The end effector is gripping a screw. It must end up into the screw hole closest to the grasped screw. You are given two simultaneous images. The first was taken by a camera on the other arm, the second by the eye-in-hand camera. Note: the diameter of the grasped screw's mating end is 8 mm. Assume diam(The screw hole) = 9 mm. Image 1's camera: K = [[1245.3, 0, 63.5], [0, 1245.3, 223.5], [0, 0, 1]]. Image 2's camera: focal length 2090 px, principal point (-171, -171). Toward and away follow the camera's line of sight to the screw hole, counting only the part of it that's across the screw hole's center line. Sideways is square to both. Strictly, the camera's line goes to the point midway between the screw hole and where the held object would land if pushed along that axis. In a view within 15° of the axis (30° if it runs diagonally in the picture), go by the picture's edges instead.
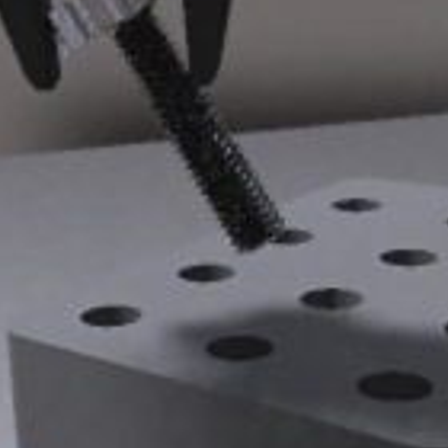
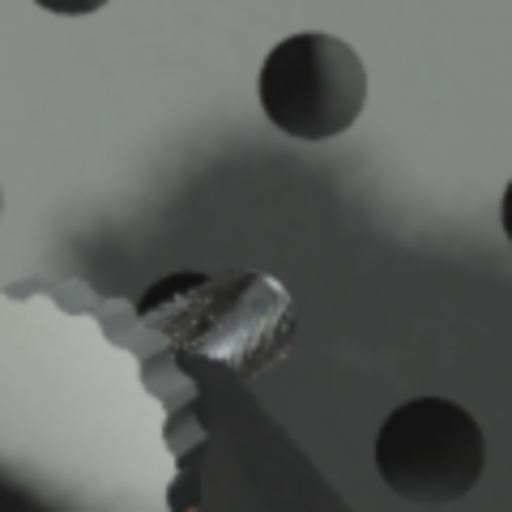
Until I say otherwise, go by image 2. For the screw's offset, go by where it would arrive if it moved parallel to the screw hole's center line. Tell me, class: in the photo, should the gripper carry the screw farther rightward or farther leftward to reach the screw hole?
It should carry it farther leftward.
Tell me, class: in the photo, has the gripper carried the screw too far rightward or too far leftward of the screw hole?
It has carried it too far rightward.
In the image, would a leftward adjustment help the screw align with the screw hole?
Yes
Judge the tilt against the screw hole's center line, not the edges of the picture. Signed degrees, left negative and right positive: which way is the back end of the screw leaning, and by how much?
-24°
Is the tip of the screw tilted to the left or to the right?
The tip is tilted to the right.
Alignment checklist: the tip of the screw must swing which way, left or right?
left
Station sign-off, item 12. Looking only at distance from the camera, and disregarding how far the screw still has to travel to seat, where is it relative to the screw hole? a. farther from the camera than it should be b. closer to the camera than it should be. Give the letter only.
b
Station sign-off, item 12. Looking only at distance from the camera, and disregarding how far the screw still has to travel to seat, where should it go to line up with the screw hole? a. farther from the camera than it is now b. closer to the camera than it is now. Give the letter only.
a
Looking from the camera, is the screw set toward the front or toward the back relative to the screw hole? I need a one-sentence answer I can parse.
It is set toward the front.
